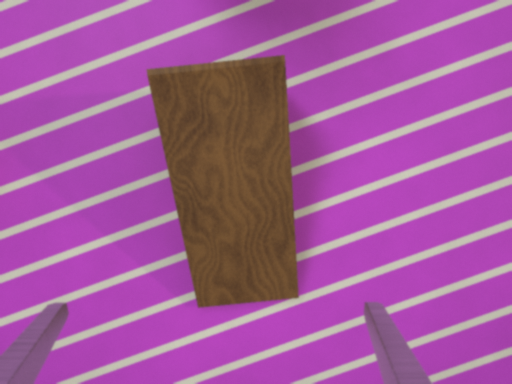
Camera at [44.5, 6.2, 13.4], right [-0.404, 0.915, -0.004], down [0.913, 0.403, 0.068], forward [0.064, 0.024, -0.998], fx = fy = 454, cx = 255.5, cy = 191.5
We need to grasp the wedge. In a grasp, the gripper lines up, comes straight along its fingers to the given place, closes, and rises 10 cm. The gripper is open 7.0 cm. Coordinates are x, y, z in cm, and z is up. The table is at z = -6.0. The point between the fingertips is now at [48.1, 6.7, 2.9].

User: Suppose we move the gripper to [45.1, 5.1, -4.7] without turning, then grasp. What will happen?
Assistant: It's held firmly, and lifts cleanly.

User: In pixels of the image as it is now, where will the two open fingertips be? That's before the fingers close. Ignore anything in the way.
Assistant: [137, 164] and [312, 163]

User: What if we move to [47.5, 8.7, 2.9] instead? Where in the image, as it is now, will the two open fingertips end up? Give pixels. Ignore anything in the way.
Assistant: [155, 319] and [451, 318]

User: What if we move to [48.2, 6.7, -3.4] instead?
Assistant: [136, 257] and [323, 257]
